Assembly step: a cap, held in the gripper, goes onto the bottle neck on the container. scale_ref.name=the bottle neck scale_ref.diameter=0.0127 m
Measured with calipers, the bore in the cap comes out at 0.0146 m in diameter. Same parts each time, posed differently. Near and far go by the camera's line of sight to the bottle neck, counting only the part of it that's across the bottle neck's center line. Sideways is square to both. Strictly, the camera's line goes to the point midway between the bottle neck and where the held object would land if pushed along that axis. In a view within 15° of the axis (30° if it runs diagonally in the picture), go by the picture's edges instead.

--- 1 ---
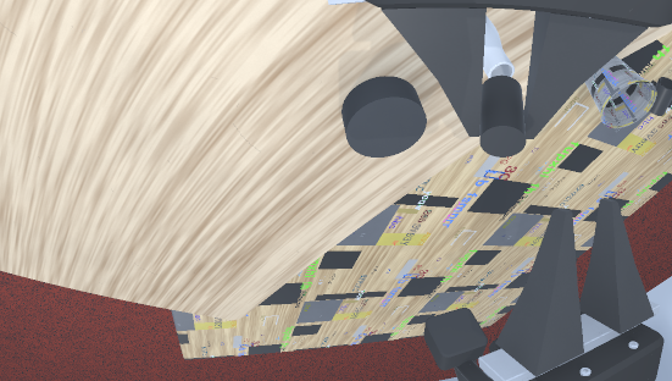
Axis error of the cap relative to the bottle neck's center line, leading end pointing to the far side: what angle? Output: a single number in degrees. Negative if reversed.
11
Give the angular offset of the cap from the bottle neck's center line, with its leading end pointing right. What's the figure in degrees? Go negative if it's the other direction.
17
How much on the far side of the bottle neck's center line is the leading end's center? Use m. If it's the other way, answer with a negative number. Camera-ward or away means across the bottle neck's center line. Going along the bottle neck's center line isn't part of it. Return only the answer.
-0.004
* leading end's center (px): (501, 90)
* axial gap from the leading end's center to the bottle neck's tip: 0.014 m

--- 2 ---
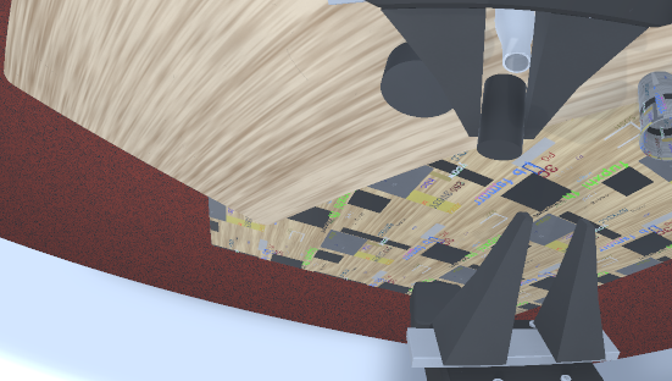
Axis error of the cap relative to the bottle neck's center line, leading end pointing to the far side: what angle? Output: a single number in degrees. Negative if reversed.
-11
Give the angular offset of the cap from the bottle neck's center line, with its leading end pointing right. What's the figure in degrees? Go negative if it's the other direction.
4
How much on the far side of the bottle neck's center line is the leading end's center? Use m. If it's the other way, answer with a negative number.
-0.001
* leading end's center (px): (505, 85)
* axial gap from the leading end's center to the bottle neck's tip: 0.016 m

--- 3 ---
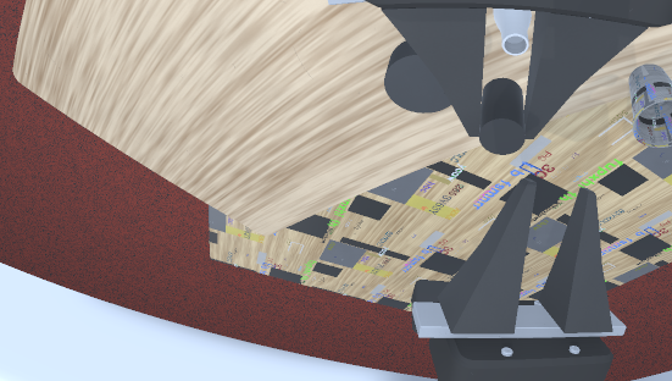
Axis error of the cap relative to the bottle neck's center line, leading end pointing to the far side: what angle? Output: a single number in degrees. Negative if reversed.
8
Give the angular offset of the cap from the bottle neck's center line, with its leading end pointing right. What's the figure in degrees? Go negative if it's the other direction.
1
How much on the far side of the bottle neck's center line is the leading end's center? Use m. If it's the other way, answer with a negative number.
0.006
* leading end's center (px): (502, 94)
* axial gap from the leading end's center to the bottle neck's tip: 0.030 m

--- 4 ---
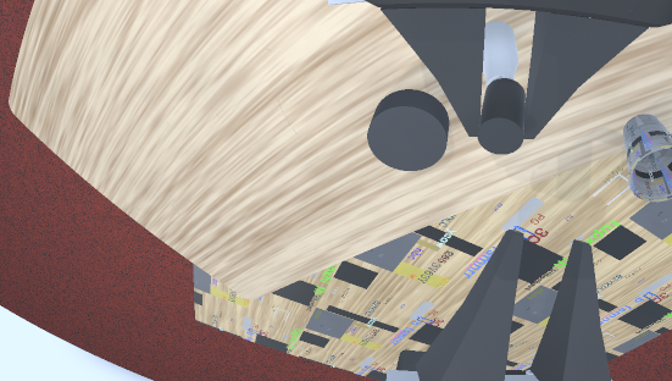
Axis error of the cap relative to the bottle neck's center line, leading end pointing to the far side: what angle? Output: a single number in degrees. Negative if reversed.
-1
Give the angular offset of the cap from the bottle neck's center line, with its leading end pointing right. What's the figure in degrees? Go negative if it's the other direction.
6
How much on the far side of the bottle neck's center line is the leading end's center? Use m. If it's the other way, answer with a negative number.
0.000
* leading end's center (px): (505, 95)
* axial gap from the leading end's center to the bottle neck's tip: 0.006 m
